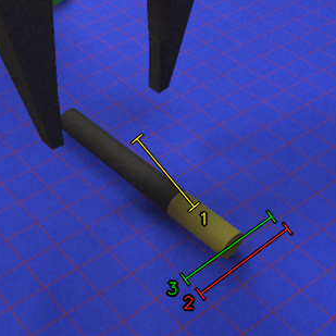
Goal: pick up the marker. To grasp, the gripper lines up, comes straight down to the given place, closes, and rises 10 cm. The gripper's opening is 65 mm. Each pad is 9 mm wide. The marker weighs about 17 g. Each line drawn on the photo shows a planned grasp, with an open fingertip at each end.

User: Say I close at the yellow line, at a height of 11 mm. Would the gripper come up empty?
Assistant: Yes
